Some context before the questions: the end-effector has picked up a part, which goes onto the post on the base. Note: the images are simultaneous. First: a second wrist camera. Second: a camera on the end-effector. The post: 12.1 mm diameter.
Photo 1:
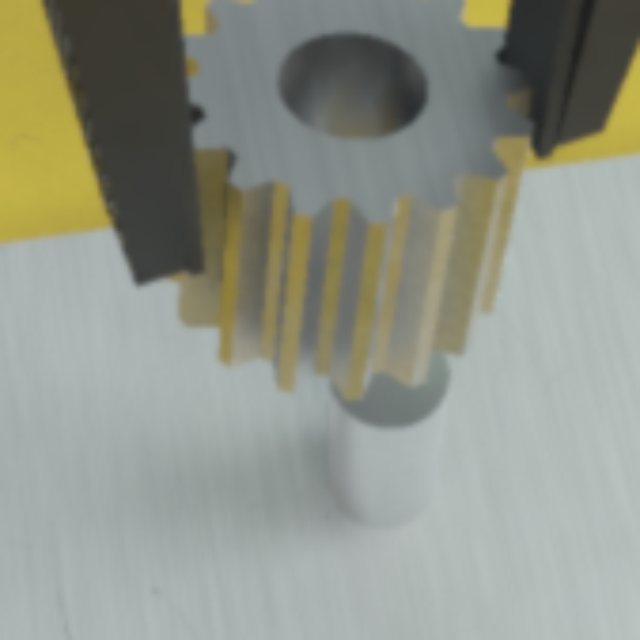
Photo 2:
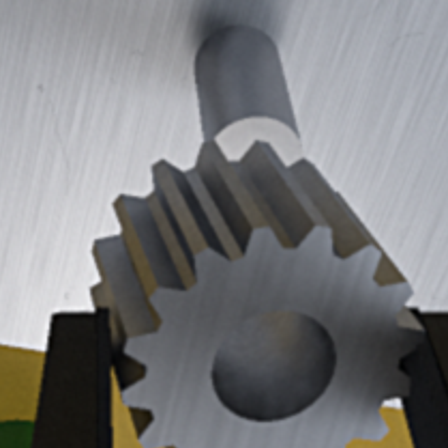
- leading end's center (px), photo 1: x=331, y=265
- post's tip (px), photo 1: x=389, y=374
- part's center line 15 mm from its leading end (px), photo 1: x=345, y=146
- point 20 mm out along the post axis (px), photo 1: x=396, y=275
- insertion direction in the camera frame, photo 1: [-0.01, 0.46, 0.89]
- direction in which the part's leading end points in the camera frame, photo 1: [-0.08, 0.63, 0.77]
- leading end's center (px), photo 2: x=222, y=267
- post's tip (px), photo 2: x=254, y=160
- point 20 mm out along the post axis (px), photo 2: x=272, y=251
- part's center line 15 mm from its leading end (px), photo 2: x=255, y=332
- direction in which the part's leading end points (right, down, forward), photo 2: [-0.14, -0.49, 0.86]
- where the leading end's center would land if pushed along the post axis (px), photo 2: x=206, y=154
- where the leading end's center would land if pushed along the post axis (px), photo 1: x=329, y=386
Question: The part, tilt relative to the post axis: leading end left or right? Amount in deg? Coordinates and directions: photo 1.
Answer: 4° left
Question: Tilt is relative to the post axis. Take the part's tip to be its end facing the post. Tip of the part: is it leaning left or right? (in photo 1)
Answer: Left.
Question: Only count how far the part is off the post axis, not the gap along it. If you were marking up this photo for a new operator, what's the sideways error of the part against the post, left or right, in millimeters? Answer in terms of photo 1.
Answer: Left, 6 mm
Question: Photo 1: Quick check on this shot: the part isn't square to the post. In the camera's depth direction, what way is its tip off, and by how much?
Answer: Toward the camera, 12°
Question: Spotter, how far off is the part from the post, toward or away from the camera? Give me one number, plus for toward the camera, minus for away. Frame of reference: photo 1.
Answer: +2 mm
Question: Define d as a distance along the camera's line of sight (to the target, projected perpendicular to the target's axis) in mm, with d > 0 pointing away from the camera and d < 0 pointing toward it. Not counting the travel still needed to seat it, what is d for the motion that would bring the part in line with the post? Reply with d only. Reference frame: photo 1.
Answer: 2
